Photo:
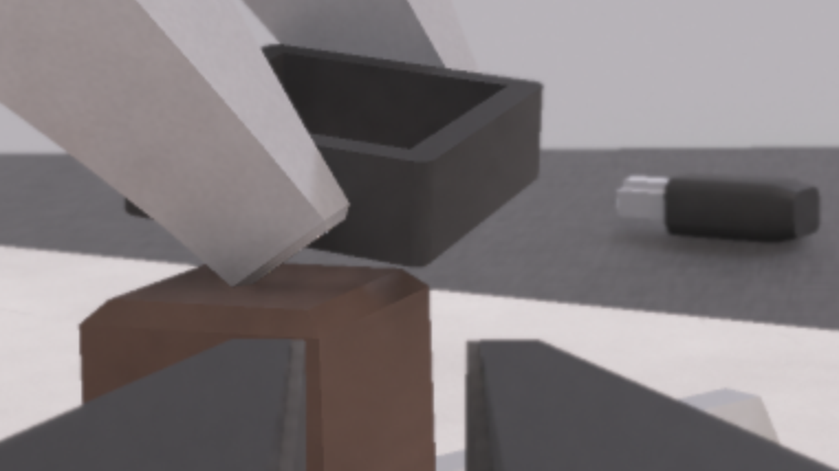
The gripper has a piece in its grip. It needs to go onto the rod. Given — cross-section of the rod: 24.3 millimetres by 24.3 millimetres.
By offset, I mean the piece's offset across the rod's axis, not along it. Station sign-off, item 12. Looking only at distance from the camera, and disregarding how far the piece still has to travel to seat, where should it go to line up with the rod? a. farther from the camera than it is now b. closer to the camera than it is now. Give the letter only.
b
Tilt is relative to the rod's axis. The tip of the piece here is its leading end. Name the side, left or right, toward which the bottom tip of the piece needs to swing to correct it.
right
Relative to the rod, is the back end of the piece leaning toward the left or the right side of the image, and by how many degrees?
Toward the right side, 4 degrees
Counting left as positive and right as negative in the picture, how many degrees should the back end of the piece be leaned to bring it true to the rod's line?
4°
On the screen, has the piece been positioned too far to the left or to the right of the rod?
It has been positioned too far to the right.
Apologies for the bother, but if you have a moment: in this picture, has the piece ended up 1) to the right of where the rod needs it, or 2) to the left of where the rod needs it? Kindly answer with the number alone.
1
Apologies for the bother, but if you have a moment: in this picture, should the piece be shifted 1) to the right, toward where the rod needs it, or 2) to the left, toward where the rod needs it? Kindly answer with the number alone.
2
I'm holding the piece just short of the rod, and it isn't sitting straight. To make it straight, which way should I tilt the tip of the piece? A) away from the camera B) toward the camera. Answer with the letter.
B
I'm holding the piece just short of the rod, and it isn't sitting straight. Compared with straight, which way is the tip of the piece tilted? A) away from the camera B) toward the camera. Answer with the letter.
A
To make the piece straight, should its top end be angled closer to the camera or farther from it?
It should be angled farther from the camera.
